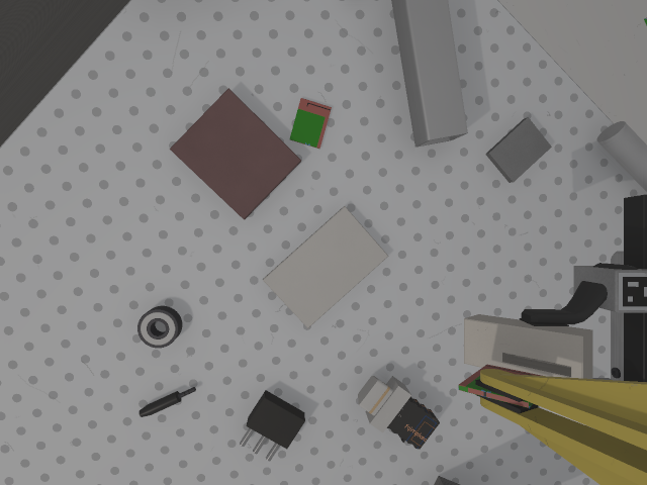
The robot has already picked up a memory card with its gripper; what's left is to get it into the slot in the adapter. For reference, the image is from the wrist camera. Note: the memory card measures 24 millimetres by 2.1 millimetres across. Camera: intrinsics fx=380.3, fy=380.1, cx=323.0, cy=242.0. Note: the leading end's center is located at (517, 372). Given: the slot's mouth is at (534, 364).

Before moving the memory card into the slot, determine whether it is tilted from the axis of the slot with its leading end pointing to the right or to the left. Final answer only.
Left
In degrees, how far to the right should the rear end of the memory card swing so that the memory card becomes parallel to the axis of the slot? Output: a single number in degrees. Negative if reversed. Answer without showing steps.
-5
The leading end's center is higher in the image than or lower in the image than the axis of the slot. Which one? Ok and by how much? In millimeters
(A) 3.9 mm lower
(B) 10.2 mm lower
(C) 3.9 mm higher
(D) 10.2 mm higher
A
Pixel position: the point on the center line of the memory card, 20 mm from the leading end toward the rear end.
(502, 386)
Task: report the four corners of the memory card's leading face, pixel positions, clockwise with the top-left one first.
(487, 364), (549, 376), (549, 382), (487, 368)
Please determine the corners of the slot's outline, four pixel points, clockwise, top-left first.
(502, 353), (570, 367), (570, 377), (502, 362)
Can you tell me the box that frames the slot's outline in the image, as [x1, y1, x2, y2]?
[502, 353, 570, 377]
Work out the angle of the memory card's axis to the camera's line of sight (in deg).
22
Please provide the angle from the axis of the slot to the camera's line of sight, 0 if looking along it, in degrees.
23
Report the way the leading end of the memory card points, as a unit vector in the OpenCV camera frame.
[0.66, 0.00, 0.75]
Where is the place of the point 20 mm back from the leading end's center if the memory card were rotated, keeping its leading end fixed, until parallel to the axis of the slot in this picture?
(497, 385)
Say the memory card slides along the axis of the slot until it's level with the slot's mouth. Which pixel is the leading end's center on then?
(520, 370)
